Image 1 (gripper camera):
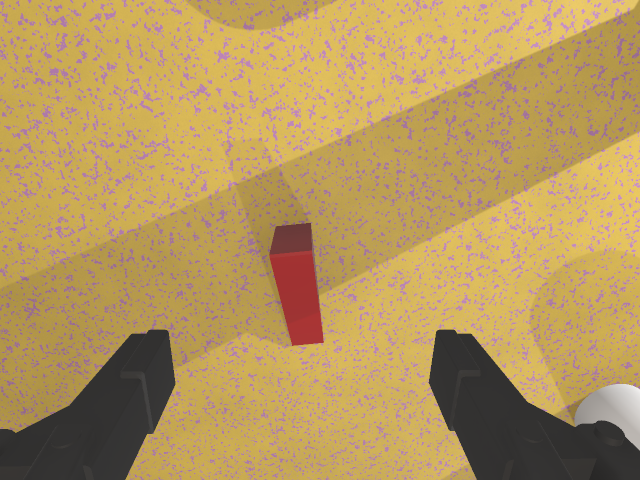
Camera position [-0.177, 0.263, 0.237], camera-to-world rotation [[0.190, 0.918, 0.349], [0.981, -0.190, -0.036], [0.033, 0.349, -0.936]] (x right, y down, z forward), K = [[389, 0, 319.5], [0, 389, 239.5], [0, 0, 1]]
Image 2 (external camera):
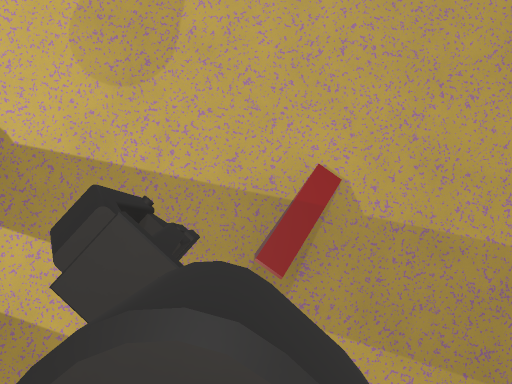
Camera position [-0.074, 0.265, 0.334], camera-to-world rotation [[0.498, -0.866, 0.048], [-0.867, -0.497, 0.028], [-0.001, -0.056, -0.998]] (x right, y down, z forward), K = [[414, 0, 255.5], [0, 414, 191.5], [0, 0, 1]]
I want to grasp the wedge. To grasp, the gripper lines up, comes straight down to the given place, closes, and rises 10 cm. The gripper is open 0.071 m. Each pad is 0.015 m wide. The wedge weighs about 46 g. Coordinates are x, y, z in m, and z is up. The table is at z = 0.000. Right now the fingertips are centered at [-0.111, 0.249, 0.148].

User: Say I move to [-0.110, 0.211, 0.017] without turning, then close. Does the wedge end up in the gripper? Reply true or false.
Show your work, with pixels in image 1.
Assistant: Open fingertips: [181, 230] and [302, 231]
Their height above the table: 0.017 m
Way in: a finger hits the wedge at [302, 254].
Answer: false
